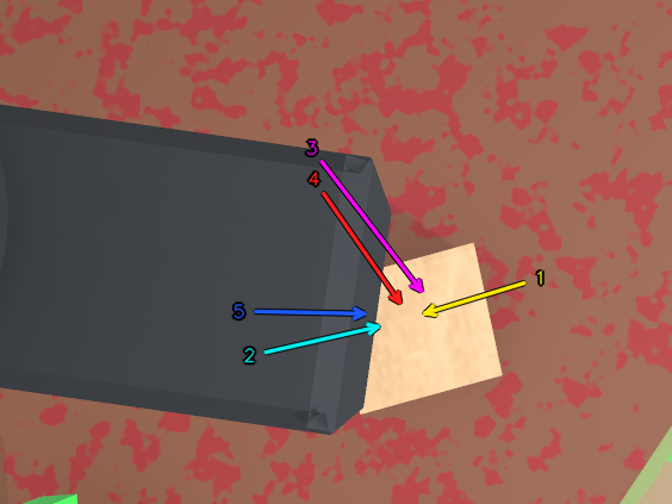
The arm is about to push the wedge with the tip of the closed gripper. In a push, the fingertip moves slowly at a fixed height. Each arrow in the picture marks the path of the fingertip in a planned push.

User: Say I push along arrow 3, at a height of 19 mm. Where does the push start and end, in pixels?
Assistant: From [321, 161] to [420, 290]

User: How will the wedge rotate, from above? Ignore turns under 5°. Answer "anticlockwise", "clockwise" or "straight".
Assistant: clockwise
